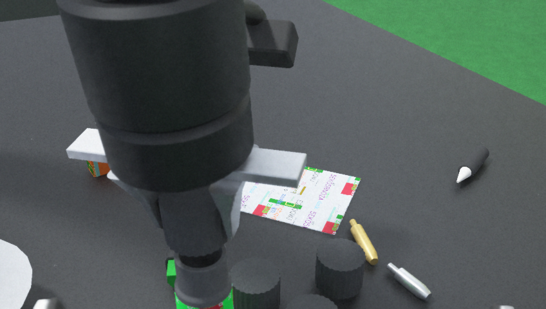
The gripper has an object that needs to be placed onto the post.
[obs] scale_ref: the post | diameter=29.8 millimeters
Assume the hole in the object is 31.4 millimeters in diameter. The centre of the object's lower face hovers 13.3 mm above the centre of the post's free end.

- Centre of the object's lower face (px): [197, 233]
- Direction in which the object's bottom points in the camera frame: [0.02, 0.83, 0.56]
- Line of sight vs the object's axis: 48°
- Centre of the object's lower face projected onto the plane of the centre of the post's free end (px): [199, 251]

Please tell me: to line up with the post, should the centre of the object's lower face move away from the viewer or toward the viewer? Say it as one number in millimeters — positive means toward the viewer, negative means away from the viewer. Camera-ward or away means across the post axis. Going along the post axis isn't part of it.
1
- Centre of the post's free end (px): [200, 252]
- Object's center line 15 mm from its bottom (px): [195, 212]
